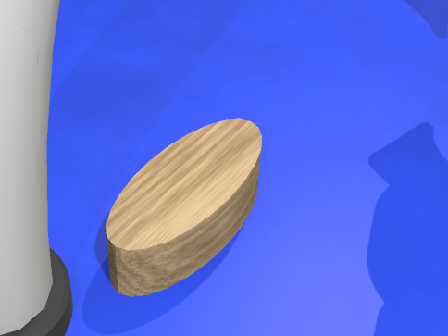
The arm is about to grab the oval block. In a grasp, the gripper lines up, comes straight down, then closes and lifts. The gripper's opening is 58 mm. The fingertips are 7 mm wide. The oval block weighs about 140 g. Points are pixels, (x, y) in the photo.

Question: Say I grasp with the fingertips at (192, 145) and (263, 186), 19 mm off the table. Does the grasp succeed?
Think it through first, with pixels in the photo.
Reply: Way in: clear.
The fingers overlap it by 20 mm from their tips.
Width at the pads: 45 mm
Once gripped, the pads press on it about 20° from head-on.
Weight: about 140 g
Center of mass: (187, 202), 42 mm horizontally from the middle of where it's gripped
The pads can hold that.
Answer: Yes
